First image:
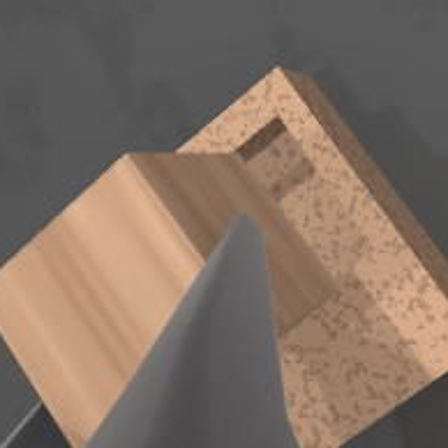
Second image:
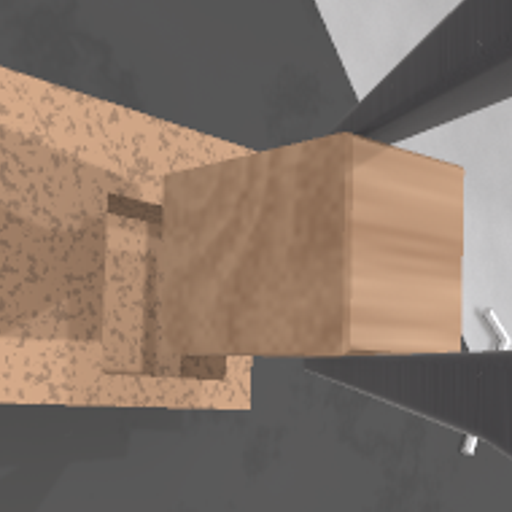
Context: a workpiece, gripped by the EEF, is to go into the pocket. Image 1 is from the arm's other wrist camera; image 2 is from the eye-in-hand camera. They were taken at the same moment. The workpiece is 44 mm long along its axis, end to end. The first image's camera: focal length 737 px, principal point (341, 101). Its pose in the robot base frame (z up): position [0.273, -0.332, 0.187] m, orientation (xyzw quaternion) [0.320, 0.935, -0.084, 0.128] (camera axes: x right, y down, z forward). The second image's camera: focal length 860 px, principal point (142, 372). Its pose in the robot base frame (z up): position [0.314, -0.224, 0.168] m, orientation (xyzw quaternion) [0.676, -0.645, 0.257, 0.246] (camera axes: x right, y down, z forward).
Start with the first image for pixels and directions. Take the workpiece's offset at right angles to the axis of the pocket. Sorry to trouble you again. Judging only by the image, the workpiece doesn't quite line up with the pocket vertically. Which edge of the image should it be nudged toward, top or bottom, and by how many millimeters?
Top, 7 mm
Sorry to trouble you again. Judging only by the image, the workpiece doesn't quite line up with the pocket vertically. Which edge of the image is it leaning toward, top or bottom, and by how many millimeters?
Bottom, 7 mm
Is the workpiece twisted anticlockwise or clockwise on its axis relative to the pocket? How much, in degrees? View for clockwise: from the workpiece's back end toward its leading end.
Anticlockwise, 2.7°
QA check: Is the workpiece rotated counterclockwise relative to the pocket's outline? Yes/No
Yes
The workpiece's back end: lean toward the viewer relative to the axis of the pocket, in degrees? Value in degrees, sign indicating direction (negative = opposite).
1.5
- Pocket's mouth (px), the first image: (262, 230)
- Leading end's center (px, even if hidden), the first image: (228, 271)
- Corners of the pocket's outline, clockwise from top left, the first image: (159, 211), (277, 114), (374, 250), (246, 347)
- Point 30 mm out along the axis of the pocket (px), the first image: (202, 244)
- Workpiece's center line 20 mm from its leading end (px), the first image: (183, 288)
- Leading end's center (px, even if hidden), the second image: (222, 271)
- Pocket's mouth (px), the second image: (170, 292)
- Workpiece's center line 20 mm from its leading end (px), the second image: (298, 264)
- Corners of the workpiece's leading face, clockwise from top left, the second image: (164, 180), (276, 202), (274, 352), (162, 350)
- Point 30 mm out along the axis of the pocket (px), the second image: (271, 282)
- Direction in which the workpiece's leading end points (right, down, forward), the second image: [-0.65, -0.02, 0.76]
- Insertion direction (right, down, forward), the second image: [-0.66, 0.00, 0.75]
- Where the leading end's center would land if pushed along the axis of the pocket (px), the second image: (150, 280)
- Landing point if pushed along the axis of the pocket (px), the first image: (270, 257)
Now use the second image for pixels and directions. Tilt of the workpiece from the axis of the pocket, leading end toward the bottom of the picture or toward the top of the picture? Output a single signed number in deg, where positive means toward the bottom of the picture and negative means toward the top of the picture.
-0.8
